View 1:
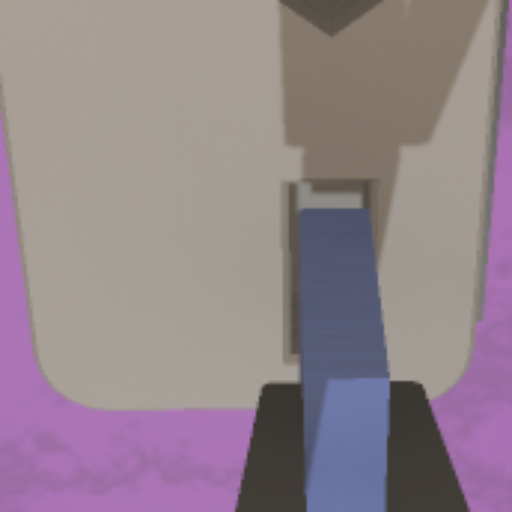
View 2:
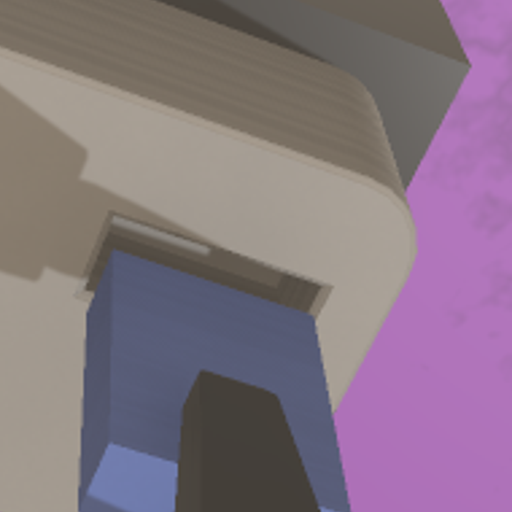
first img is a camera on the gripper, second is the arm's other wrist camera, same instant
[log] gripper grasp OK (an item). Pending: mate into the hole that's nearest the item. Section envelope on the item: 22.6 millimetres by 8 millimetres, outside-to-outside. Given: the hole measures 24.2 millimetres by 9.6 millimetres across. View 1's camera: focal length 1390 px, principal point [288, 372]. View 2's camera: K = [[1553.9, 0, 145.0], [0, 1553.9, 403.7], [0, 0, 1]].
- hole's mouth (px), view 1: [329, 275]
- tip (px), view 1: [333, 294]
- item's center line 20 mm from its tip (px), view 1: [339, 391]
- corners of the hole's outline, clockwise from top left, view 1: [288, 186], [371, 185], [366, 357], [290, 358]
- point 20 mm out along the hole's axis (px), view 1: [335, 367]
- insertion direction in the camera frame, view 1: [-0.01, -0.56, 0.83]
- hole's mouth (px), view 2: [203, 291]
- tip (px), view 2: [200, 313]
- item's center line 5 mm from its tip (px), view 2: [202, 338]
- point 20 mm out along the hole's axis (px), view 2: [211, 394]
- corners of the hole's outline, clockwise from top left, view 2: [114, 219], [323, 289], [287, 359], [83, 293]
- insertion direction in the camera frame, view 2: [-0.01, -0.56, 0.83]
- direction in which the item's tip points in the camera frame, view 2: [-0.01, -0.56, 0.83]
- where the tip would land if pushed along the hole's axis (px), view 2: [198, 287]
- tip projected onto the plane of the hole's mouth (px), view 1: [331, 270]
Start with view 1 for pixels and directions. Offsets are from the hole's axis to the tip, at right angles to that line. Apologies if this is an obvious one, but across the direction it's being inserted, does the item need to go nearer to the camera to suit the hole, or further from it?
further
